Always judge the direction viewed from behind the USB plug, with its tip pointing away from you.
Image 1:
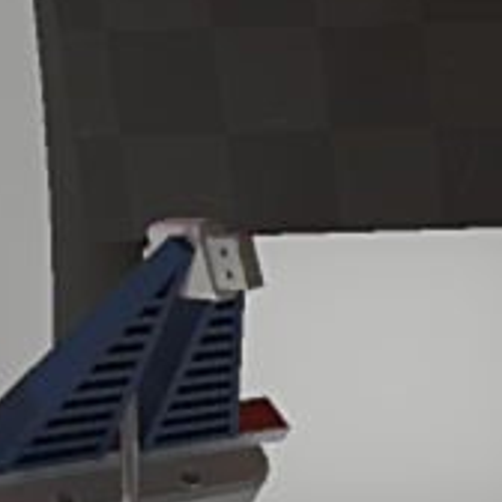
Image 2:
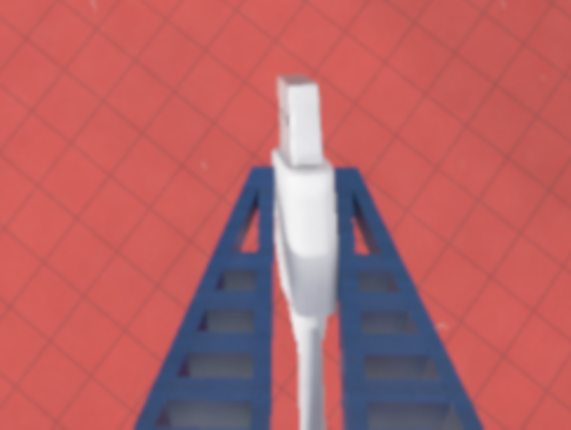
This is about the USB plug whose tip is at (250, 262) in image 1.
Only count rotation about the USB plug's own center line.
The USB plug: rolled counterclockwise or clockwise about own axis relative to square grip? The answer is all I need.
Clockwise
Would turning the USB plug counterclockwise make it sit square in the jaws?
Yes
